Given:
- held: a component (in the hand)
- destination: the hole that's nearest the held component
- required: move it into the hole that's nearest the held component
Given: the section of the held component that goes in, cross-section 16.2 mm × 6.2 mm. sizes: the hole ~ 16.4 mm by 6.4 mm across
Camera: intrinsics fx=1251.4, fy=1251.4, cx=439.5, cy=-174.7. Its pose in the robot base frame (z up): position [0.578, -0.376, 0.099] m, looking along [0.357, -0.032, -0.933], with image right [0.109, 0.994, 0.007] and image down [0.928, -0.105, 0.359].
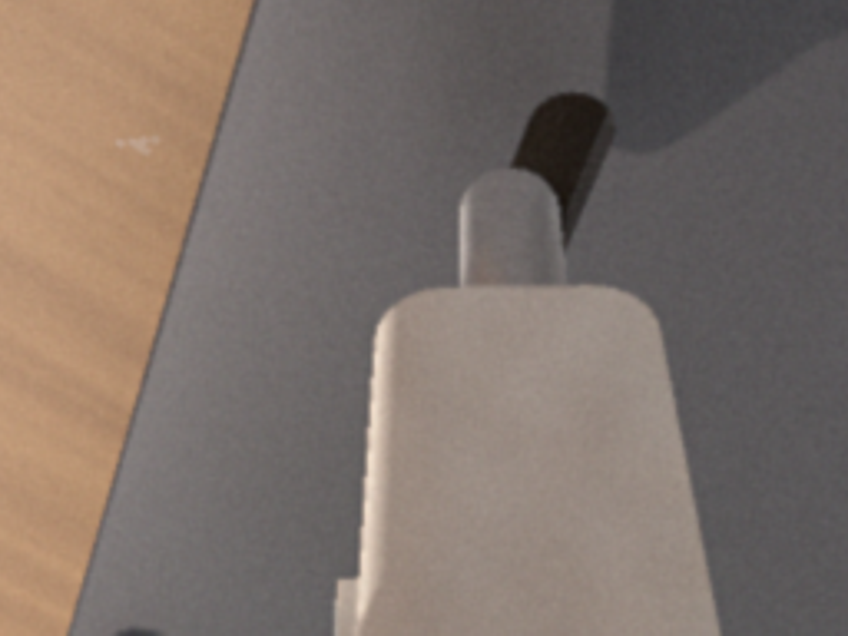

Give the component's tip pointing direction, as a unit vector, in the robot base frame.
[-0.06, 0.02, -1.00]
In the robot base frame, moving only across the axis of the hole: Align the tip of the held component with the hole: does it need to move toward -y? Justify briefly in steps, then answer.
Move to the right ≈ 3.3 mm, along [-0.01, 1.00, 0.00]
Move further from the camera ≈ 1.6 mm, along [1.00, 0.01, 0.00]
y: 3.3 × 1.0 + 1.6 × 0.01 = 3.3 mm
Answer: No
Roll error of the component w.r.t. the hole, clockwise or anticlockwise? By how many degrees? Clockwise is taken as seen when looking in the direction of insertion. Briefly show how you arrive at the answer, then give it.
Across its tip, its midline runs from (463, 262) to (553, 261)
Matched to the hole, that would run from (465, 251) to (551, 272)
So it's rolled about 19° anticlockwise
Answer: 19° anticlockwise
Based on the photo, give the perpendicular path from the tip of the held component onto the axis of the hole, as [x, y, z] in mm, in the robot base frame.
[1.6, 3.3, 0.0]
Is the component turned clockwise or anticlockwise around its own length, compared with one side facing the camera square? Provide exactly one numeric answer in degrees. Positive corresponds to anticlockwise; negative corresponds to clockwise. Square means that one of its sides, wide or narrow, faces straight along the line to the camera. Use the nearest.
-3
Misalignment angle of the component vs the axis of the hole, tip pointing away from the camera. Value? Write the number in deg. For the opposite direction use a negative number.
-3
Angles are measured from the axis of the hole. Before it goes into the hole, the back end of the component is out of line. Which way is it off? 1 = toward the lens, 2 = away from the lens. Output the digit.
2
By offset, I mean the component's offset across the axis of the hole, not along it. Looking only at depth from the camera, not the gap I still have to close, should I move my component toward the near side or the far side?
Toward the far side.
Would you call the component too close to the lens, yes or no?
Yes
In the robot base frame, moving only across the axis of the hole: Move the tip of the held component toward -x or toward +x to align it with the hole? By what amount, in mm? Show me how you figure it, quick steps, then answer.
Move to the right ≈ 3.3 mm, along [-0.01, 1.00, 0.00]
Move further from the camera ≈ 1.6 mm, along [1.00, 0.01, 0.00]
x: 3.3 × -0.01 + 1.6 × 1.0 = 1.6 mm
Answer: 1.6 mm +x
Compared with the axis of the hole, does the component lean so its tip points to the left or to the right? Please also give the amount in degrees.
1° right
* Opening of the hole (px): (548, 185)
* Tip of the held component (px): (508, 262)
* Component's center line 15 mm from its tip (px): (520, 461)
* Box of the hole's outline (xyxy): [483, 91, 615, 272]
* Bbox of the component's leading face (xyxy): [462, 170, 554, 347]
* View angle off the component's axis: 44°
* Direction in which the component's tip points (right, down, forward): [0.01, -0.41, 0.91]
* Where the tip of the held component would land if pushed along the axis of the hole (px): (500, 171)
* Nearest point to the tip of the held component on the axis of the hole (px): (561, 276)
